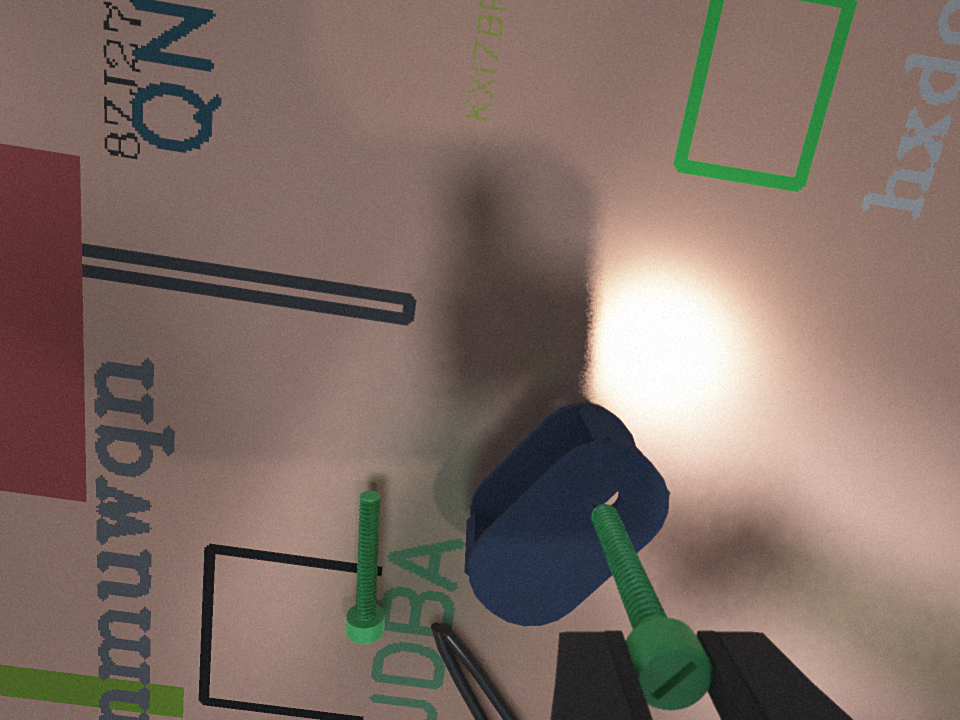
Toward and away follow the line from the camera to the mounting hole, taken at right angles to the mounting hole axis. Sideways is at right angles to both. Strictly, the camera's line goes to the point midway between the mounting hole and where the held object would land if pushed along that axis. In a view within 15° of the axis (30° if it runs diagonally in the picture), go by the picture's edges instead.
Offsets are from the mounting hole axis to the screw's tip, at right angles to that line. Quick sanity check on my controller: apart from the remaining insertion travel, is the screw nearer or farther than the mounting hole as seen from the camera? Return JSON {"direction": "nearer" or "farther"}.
{"direction": "nearer"}

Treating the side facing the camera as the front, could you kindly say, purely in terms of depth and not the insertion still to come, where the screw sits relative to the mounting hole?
In front of it

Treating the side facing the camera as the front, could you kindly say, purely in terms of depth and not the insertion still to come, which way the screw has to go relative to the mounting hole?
Toward the back

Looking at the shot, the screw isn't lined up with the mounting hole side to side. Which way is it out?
Left
